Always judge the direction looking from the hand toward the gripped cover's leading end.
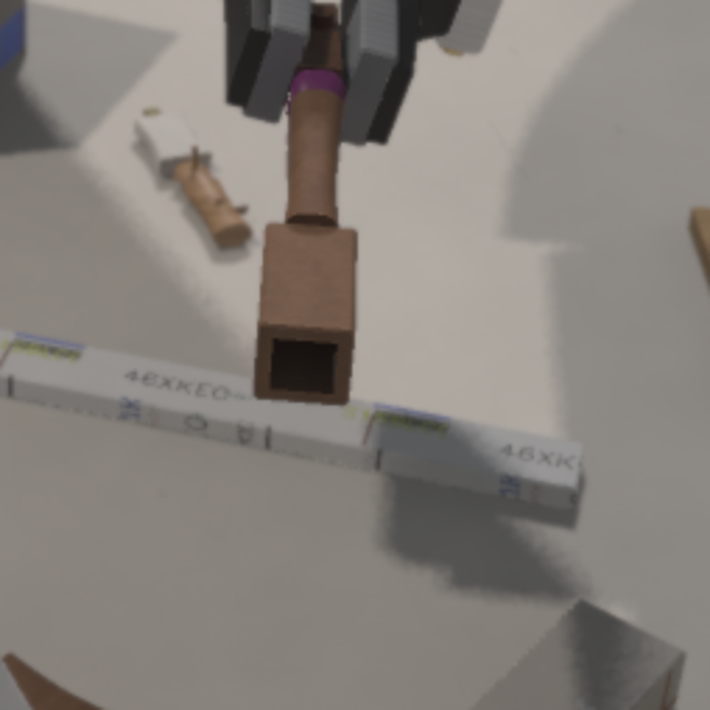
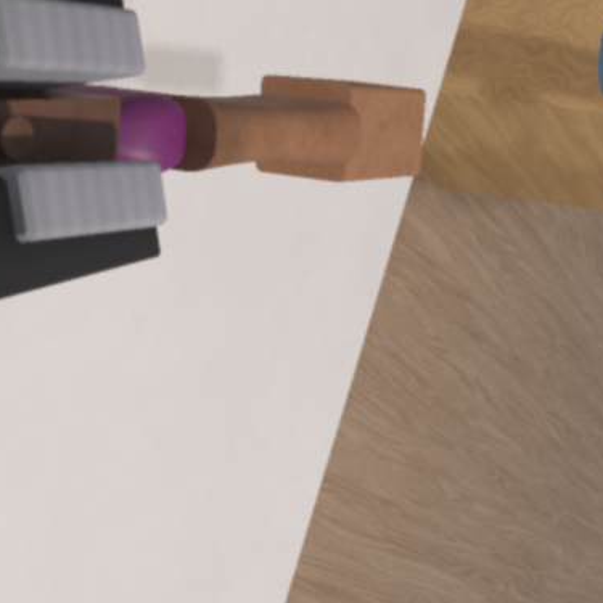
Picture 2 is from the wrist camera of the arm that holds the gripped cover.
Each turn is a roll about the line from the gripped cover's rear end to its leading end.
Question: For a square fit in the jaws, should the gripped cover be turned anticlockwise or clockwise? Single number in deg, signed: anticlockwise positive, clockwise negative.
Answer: +13
